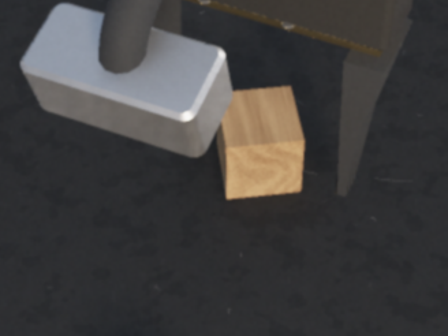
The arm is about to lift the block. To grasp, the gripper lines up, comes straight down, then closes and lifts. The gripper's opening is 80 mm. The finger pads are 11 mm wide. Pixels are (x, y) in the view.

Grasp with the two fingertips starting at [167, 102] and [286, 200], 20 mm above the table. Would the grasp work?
No
